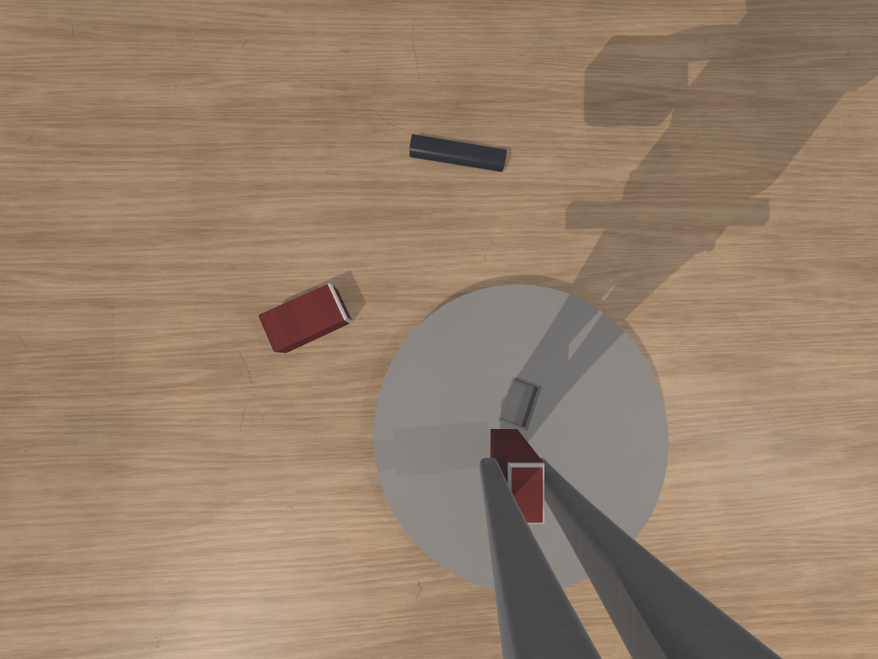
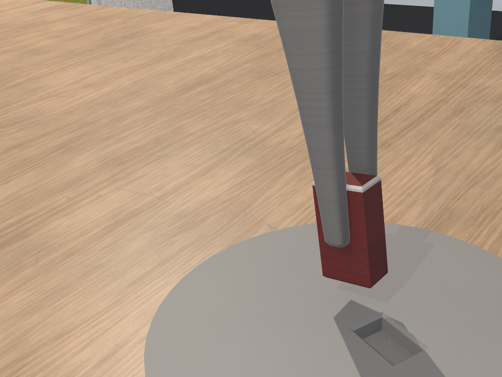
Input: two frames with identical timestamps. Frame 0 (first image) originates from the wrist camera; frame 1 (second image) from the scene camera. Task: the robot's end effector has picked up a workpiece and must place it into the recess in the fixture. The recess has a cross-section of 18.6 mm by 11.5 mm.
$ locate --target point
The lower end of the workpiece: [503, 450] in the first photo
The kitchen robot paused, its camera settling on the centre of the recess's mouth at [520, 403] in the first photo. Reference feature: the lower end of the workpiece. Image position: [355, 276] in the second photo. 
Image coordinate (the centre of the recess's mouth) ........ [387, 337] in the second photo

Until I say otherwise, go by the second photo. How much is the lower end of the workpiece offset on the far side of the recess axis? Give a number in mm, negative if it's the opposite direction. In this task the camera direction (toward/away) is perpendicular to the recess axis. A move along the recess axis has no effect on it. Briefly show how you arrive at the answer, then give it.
The second photo: tip at [355, 276], recess at [387, 337]
The first photo: tip at [503, 450], recess at [520, 403]
Let g be the gap along the axis, d the offset away from the second photo's camera, and s the offset to the right in the second photo
s ≈ -10.1 mm
In the second photo it looks 18.5 mm out along the axis: 0.77 g + 0.64 d + 0.02 s = 18.5
In the first photo it looks -0.6 mm out along the axis: 0.31 g - 0.62 d - 0.73 s = -0.6
Solving: g = 9.6 mm, d = 17.7 mm
Answer: 17.7
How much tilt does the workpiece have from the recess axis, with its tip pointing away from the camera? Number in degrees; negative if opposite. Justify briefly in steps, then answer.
Tip at [355, 276]
30 mm back along its center line: [347, 190]
If it were straight, that would be at [354, 194]
The difference has a component of 4.6 px further from the camera
At about 1.53 px/mm, that's 4.6 / 1.53 = 3.0 mm
Its tail end leans asin(3.0 / 30) = 6° that way, so its tip points nearer to the camera
Answer: -6
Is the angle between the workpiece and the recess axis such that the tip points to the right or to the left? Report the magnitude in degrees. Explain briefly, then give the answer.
Tip at [355, 276]
30 mm back along its center line: [347, 190]
If it were straight, that would be at [354, 194]
The difference has a component of 8.2 px to the left
At about 3.32 px/mm, that's 8.2 / 3.32 = 2.5 mm
Its tail end leans asin(2.5 / 30) = 5° that way, so its tip points to the right
Answer: 5 deg right
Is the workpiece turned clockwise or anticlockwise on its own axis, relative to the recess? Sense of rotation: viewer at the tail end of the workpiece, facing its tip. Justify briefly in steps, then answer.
Across its tip, its midline runs from [334, 271] to [377, 281]
Matched to the recess, that would run from [340, 267] to [371, 285]
So it's rolled about 21° anticlockwise
Answer: Anticlockwise
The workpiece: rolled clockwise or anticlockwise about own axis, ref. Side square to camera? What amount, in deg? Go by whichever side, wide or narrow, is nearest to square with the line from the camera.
34 deg clockwise
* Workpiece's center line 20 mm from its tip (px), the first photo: [515, 473]
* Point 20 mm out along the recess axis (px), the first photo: [536, 409]
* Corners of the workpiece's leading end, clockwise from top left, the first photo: [491, 430], [514, 430], [514, 470], [491, 470]
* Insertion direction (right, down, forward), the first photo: [-0.05, 0.12, 0.99]
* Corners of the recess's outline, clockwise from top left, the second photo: [353, 328], [382, 314], [423, 347], [393, 362]
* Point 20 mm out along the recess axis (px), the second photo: [388, 283]
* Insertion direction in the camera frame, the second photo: [0.08, 0.89, 0.46]
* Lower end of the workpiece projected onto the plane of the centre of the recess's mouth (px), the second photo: [355, 300]
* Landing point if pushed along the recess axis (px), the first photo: [497, 444]
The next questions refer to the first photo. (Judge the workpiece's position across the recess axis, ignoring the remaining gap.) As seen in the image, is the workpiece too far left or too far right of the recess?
Too far left
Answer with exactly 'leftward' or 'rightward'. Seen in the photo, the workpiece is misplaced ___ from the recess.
leftward
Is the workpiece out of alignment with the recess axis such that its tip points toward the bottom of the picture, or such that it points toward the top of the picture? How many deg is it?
7 deg up
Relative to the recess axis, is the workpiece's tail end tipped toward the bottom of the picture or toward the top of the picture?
Down
